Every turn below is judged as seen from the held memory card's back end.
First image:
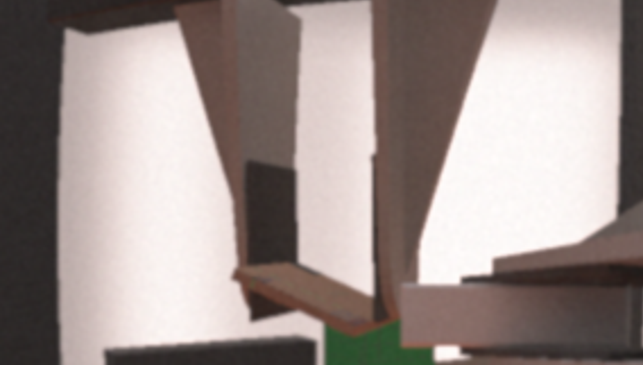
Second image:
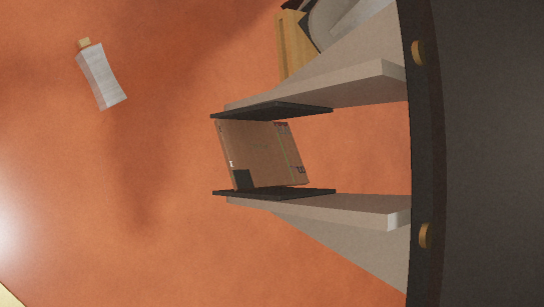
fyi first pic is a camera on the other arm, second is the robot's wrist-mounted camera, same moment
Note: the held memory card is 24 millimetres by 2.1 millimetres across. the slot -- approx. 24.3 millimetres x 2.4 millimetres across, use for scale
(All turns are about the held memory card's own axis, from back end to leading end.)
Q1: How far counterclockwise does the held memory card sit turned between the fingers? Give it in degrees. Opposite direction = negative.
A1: +24
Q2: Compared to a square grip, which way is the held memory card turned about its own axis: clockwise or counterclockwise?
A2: counterclockwise
